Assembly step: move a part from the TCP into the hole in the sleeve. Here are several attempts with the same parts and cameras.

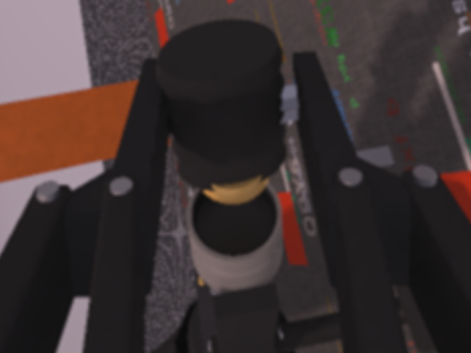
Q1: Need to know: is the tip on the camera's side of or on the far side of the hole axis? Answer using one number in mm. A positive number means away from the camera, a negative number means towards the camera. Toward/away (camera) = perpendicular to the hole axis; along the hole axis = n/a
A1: 1

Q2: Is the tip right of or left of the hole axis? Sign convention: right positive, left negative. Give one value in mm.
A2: 1
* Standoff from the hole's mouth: 22 mm

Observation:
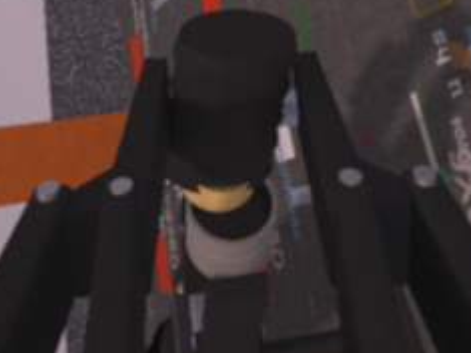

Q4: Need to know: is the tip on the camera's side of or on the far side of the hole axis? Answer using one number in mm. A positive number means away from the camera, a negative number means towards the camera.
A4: -13

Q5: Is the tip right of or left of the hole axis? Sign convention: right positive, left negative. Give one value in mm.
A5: -5
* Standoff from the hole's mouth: 29 mm

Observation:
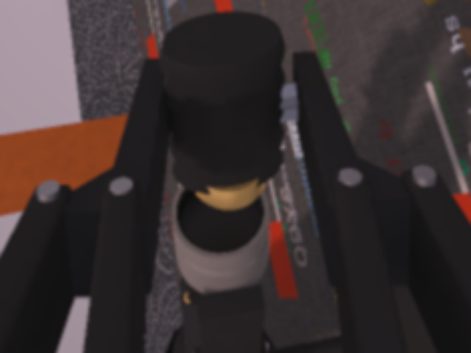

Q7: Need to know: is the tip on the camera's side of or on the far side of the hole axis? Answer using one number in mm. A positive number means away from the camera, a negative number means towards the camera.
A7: -1

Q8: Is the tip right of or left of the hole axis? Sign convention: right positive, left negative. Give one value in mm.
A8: 3
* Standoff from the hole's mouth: 18 mm

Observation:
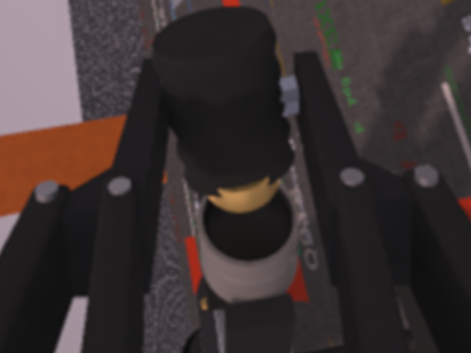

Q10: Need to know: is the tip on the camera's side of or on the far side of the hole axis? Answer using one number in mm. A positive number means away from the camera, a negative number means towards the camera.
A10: 3

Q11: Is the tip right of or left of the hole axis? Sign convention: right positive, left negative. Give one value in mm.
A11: -1
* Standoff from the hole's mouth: 14 mm

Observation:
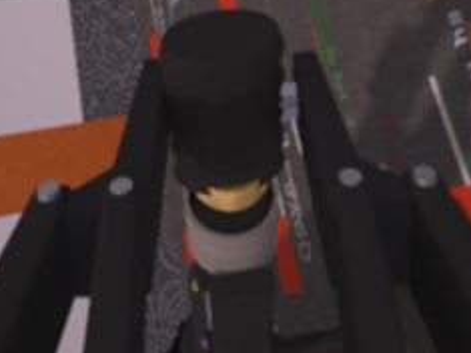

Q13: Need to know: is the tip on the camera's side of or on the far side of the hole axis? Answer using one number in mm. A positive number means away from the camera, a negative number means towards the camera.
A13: -8

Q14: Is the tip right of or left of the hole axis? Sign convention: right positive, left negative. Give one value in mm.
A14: 0
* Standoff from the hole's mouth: 19 mm
